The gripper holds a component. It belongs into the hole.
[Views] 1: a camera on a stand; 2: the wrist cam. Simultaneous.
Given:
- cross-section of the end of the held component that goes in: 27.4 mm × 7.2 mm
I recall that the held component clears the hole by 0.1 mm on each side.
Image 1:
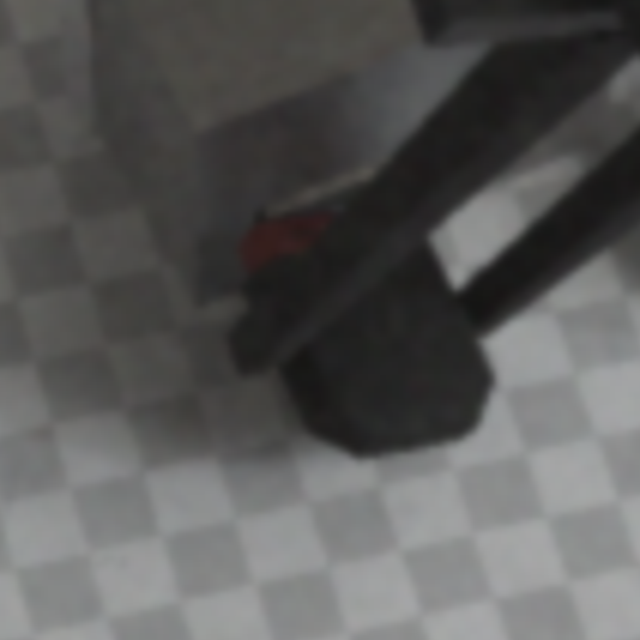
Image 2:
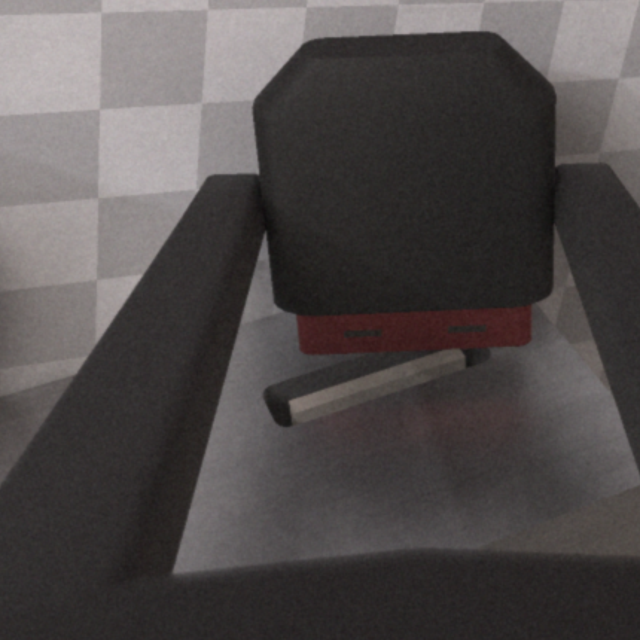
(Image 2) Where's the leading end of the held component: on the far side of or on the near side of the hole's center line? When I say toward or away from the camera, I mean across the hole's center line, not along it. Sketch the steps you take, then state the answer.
Image 2: leading end at [415, 334], hole at [378, 373]
Image 1: leading end at [318, 226], hole at [337, 191]
Let g be the gap along the axis, d the offset away from image 2's camera, and s the offset to the right in image 2
s ≈ 4.6 mm
In image 2 it looks 4.3 mm out along the axis: 0.73 g + 0.69 d - 0.02 s = 4.3
In image 1 it looks -4.9 mm across the axis (right is positive): -0.65 d - 0.76 s = -4.9
Solving: g = 4.0 mm, d = 2.2 mm
Answer: Far side
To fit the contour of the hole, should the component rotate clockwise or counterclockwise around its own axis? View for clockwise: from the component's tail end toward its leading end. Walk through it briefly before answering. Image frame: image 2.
Across its leading end, its midline runs from [300, 339] to [530, 329]
Matched to the hole, that would run from [306, 365] to [517, 305]
So it's rolled about 23° clockwise
Answer: Counterclockwise
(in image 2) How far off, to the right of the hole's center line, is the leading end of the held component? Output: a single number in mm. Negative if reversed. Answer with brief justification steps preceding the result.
Leading end at [415, 334], hole at [378, 373]
Gap along the axis ≈ 4.0 mm
Pushed straight in, it lands at [416, 359]
Its miss has a component of 38.4 px right
Scale that way ≈ 8.31 px/mm
Offset = 38.4 / 8.31 = 4.6 mm
Answer: 4.6
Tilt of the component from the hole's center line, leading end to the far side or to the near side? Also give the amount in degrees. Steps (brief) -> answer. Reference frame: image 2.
If it were straight, the component would be seen about 48° from end-on
It's seen about 56° from end-on
Its tail end leans 56 - 48 = 8° to the far side, so its leading end points to the near side
Answer: 8° to the near side
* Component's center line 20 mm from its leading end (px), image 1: [373, 342]
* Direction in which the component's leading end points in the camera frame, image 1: [-0.39, -0.90, 0.18]
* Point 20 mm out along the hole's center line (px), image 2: [370, 240]
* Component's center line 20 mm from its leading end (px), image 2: [408, 185]
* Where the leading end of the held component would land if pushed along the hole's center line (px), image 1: [306, 205]
